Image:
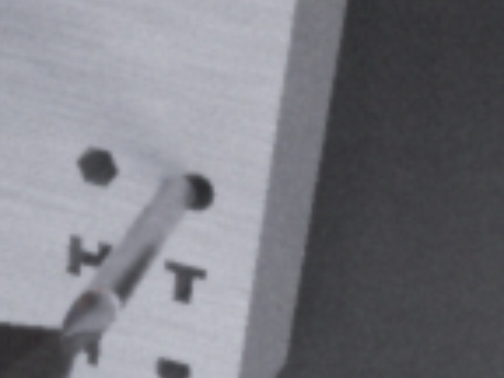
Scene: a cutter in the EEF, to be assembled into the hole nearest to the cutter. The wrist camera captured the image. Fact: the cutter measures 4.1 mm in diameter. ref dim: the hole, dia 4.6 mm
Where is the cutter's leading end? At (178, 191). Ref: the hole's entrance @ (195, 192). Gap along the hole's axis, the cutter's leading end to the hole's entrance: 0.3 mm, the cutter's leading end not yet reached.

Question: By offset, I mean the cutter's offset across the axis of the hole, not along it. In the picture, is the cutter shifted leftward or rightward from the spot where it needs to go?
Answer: It's shifted leftward.
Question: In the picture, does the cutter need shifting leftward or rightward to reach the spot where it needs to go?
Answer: It needs shifting rightward.
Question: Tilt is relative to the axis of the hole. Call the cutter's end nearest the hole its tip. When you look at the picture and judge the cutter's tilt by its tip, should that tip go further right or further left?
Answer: The tip should go further right.
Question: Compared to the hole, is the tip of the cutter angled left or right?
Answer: Left.
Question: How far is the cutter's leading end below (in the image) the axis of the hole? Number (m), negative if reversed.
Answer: -0.0002
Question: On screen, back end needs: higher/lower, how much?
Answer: Higher, 6°
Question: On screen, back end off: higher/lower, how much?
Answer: Lower, 6°
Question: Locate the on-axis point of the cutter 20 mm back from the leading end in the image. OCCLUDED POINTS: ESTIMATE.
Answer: (123, 271)
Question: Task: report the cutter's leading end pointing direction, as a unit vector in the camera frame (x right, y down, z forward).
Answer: [0.03, -0.46, 0.89]
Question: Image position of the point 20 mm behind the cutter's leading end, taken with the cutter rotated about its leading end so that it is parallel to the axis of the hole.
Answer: (100, 251)
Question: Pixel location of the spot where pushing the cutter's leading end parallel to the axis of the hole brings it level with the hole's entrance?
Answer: (179, 190)
